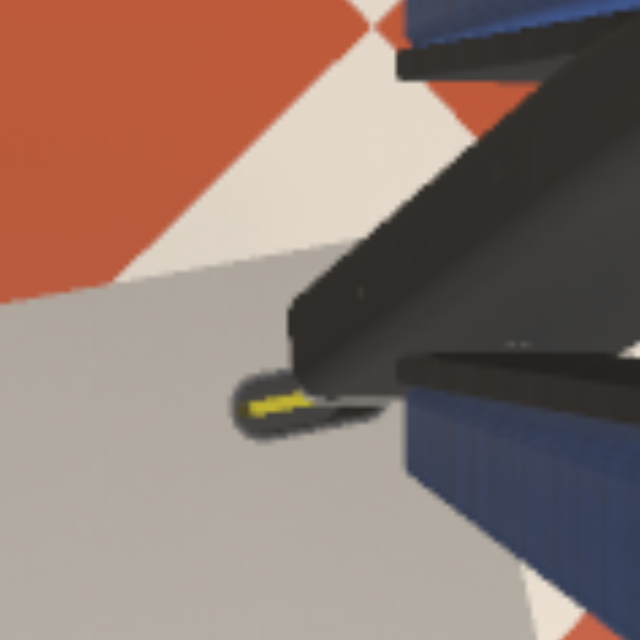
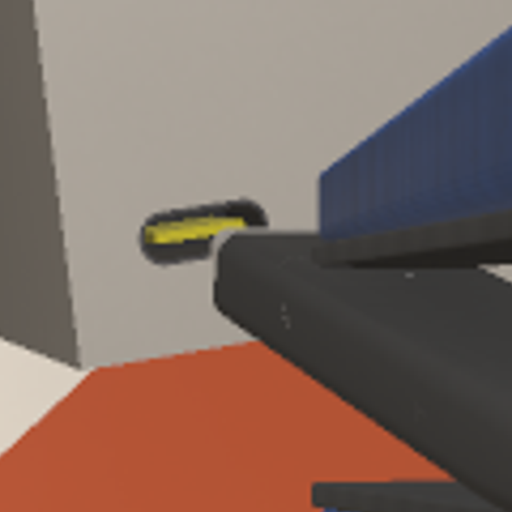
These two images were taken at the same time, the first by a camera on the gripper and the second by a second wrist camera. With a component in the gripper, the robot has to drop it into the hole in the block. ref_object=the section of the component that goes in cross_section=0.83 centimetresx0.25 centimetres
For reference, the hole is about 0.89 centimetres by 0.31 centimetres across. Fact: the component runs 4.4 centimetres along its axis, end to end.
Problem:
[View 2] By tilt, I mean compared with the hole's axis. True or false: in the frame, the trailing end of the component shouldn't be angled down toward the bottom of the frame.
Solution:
True

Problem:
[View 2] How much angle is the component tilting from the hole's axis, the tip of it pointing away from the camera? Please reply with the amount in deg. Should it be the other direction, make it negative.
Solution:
-3

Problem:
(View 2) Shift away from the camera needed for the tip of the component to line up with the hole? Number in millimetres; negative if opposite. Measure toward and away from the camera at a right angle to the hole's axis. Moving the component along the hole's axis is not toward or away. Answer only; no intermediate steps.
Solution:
-0.6

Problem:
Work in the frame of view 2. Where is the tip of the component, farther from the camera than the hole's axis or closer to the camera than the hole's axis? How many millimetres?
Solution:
farther, 0.6 mm

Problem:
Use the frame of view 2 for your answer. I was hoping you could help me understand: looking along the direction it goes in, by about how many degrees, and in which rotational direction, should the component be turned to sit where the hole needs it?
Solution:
10° counterclockwise

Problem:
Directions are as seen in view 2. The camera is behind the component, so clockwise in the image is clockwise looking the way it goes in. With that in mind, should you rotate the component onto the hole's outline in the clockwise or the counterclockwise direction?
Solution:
Rotate it in the counterclockwise direction.

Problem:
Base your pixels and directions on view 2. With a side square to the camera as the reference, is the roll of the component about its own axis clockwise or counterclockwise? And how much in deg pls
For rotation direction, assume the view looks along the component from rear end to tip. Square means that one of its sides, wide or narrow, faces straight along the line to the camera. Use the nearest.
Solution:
counterclockwise, 26°
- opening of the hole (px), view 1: (312, 397)
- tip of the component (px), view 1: (373, 379)
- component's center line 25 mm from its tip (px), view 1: (582, 236)
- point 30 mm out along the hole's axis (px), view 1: (561, 367)
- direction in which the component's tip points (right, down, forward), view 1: [-0.17, 0.30, 0.94]
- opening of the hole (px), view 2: (204, 232)
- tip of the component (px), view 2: (269, 246)
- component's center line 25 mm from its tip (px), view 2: (466, 360)
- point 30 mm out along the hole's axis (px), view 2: (406, 256)
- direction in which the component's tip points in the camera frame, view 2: [-0.25, -0.30, 0.92]
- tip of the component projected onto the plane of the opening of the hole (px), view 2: (211, 239)
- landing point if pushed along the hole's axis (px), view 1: (302, 389)
